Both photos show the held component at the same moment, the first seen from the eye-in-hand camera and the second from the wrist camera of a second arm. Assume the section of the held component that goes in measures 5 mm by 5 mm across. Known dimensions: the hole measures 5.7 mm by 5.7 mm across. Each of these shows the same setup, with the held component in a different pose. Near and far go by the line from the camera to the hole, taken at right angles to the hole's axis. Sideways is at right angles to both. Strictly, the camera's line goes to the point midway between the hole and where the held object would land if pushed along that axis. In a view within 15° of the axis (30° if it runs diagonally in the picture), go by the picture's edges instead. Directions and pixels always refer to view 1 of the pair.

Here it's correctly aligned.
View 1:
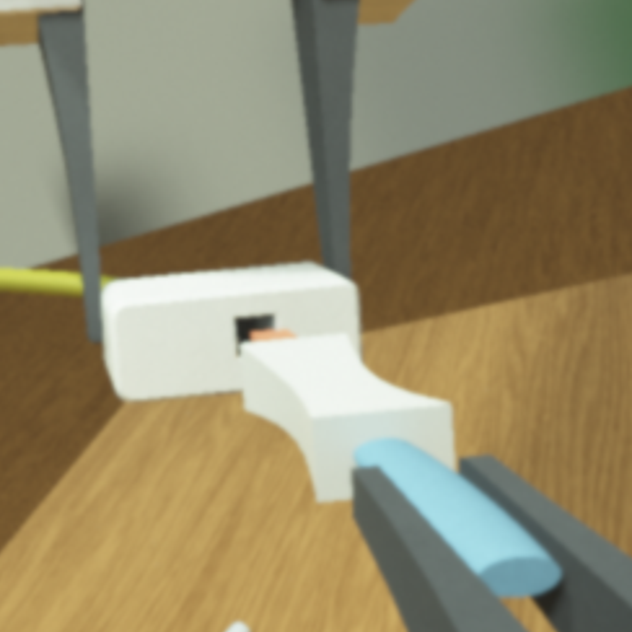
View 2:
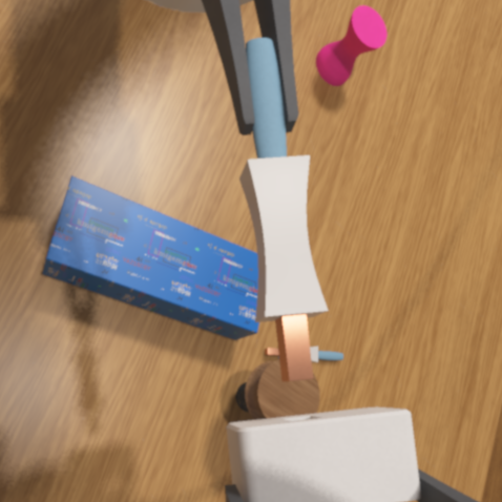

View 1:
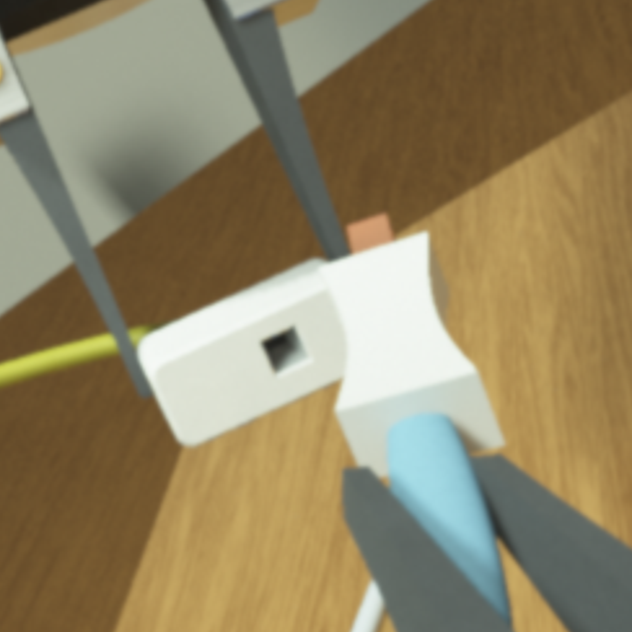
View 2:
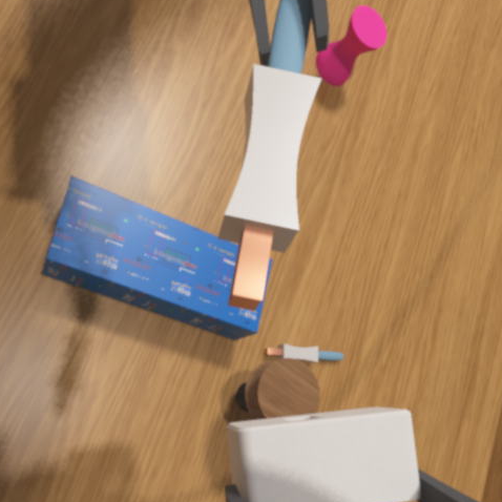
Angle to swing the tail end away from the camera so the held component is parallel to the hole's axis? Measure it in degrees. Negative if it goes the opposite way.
2
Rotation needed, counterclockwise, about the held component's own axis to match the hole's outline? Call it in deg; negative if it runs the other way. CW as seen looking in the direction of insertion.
1
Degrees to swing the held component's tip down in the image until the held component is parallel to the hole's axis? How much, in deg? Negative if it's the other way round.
20
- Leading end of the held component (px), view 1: (372, 235)

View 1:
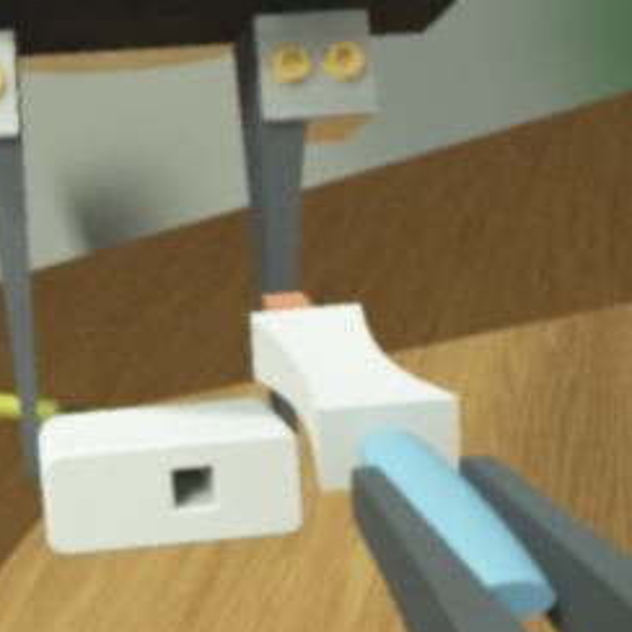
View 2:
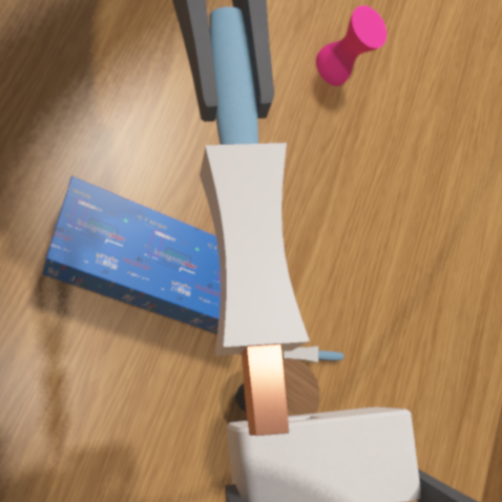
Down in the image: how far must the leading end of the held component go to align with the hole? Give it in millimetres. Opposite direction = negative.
24.7
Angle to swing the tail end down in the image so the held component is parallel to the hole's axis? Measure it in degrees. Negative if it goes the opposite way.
-5
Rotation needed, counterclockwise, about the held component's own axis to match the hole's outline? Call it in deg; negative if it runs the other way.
0
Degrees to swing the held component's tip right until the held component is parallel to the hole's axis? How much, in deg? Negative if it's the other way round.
-1
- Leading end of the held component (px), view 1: (282, 311)

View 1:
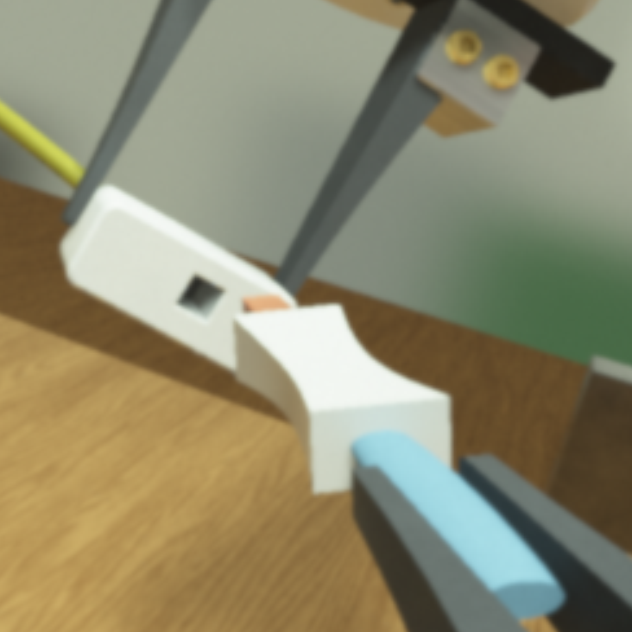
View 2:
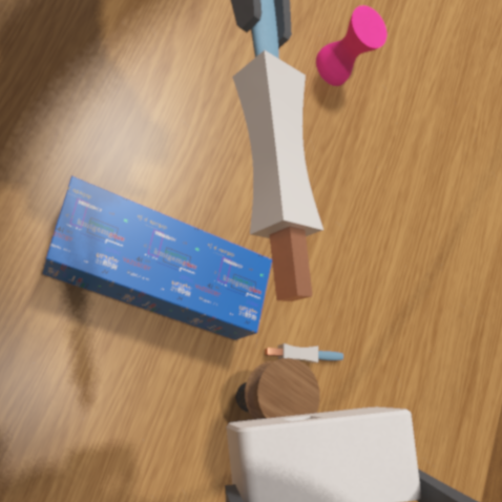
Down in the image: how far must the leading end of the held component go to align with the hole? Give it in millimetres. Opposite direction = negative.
4.4
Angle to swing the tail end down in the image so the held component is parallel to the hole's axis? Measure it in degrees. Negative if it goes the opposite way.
0
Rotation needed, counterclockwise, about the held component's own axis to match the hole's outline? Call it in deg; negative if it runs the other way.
-35
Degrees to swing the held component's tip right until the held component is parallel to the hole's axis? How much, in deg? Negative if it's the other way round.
0
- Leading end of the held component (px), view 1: (260, 313)

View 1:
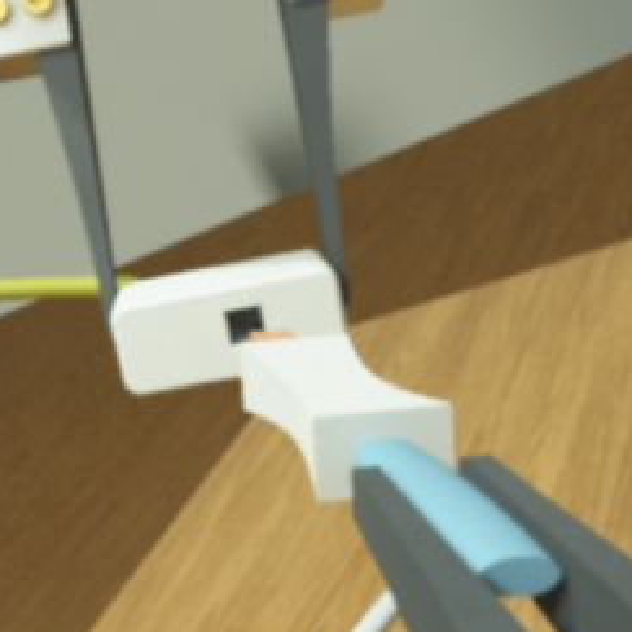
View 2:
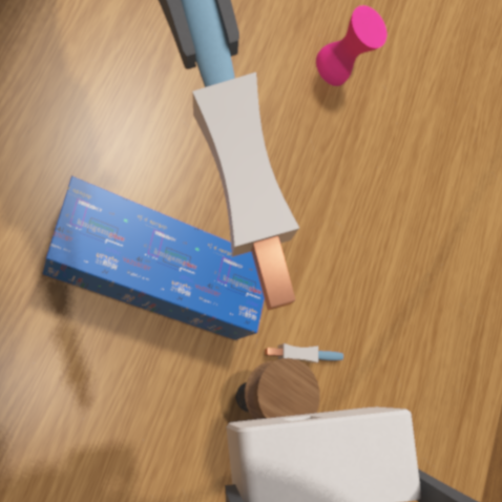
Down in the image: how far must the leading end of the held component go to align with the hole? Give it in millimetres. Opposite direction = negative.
2.6
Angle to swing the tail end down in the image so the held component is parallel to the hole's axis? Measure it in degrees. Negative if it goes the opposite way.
2
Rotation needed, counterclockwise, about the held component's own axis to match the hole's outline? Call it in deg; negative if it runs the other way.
7
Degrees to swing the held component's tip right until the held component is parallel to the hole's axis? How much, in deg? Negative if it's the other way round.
9
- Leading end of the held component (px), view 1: (269, 348)
